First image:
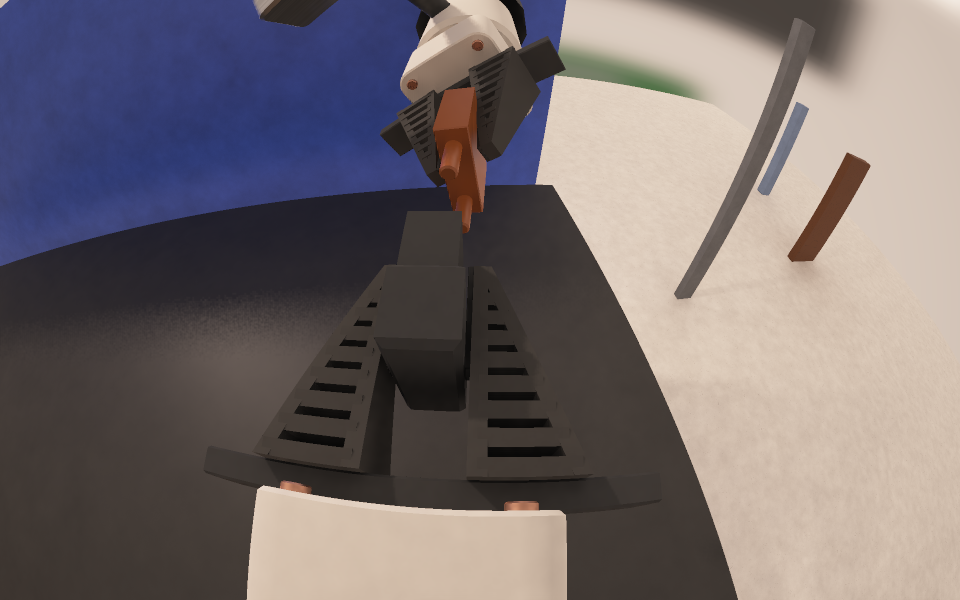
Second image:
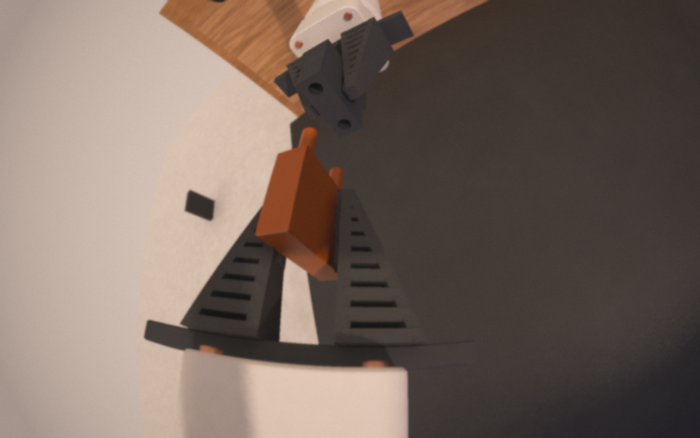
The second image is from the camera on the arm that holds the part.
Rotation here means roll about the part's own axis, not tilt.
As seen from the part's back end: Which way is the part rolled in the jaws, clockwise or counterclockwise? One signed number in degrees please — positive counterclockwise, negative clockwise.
24.6
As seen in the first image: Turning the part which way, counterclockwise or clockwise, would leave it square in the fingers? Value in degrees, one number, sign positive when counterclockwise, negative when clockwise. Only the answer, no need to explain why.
24.6
